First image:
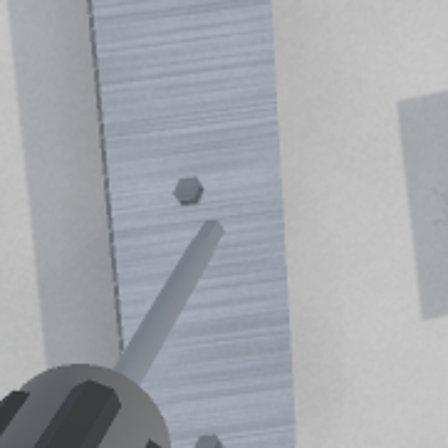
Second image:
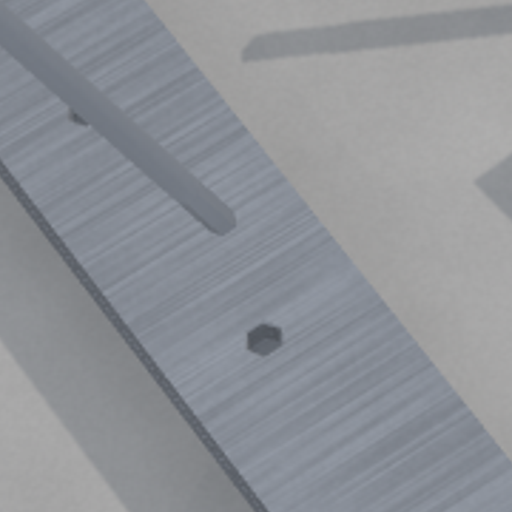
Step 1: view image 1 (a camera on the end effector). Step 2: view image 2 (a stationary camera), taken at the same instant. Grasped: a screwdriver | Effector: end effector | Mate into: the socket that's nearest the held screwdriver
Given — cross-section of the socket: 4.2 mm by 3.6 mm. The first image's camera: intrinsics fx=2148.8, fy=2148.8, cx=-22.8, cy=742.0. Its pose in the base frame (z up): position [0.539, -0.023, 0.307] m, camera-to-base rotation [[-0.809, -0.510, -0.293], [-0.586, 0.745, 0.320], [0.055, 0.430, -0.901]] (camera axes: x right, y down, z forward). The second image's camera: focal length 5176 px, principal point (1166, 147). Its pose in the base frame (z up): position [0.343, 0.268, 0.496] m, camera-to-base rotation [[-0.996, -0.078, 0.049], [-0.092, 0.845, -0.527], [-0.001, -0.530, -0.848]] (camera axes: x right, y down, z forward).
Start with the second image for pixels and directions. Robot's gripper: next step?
Tilt the screwdriver's tail end 15.9° right and 4.6° away from the camera, pivoting on its tip. Twist it 2.4° counterclockwise, as seen from its tail end. Move the screwdriver 0.5 mm right. Then guide it straight in.
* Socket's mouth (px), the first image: (188, 192)
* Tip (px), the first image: (212, 230)
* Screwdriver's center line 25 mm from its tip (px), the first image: (183, 280)
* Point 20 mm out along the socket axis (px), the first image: (210, 222)
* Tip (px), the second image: (223, 223)
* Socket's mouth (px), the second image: (263, 338)
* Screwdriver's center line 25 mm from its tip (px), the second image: (124, 134)
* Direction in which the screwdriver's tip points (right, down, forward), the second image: [0.23, 0.37, 0.90]
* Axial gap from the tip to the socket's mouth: 24.8 mm
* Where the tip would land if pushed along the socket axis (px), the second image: (258, 340)
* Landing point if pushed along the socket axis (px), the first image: (184, 192)
